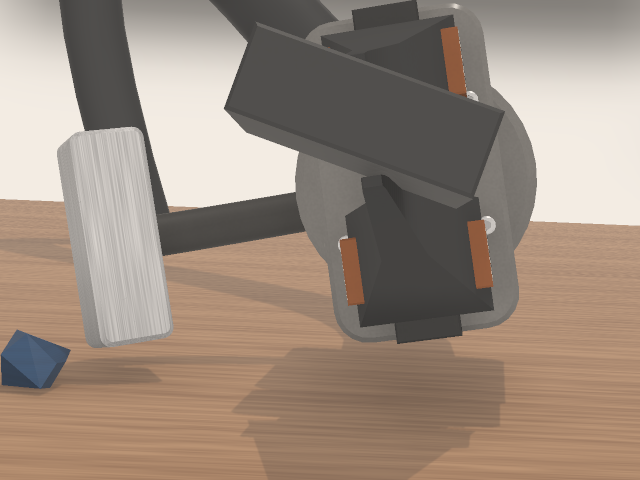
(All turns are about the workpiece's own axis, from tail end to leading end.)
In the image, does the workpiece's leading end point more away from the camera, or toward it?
toward

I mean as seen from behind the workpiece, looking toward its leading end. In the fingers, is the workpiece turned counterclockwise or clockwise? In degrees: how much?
counterclockwise, 28°
